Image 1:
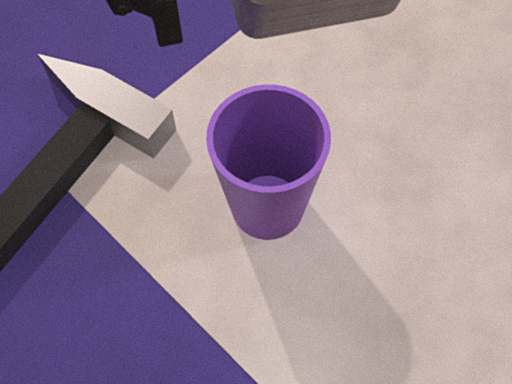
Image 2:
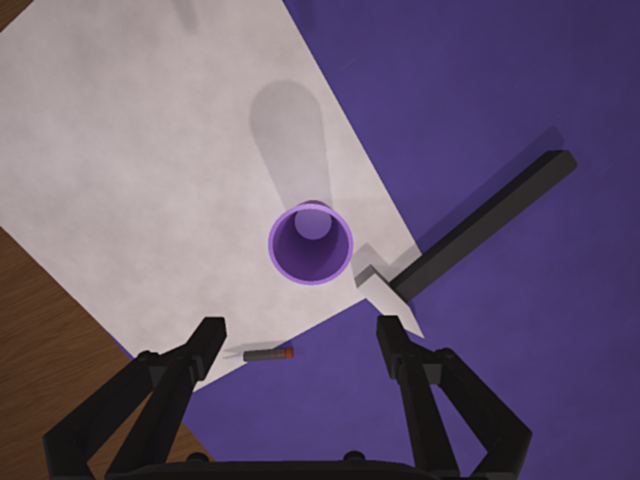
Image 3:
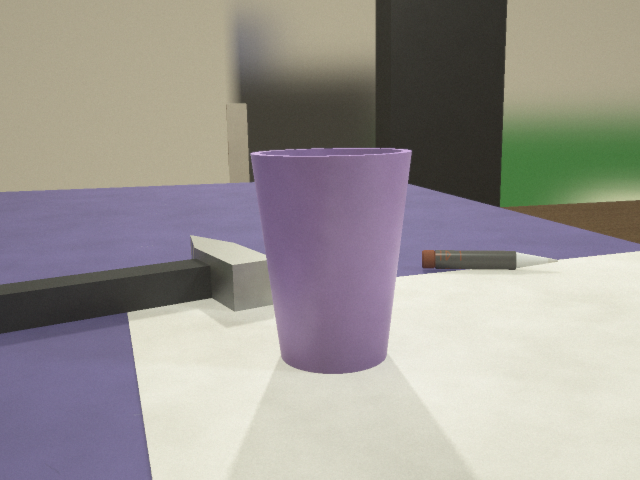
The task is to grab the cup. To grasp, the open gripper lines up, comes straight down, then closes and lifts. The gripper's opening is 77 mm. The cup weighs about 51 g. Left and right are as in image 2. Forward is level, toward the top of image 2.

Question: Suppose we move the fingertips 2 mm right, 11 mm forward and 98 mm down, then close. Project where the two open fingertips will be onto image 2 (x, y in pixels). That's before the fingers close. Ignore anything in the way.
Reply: (265, 246) and (355, 245)

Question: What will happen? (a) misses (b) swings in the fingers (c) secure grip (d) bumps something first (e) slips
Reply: c

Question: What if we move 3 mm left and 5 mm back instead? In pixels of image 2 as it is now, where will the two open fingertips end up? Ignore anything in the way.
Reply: (220, 334) and (369, 333)

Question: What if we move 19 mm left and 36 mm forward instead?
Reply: (179, 262) and (341, 260)

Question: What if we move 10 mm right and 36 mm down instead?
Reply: (260, 293) and (380, 292)

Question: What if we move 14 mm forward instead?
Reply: (223, 301) and (378, 300)
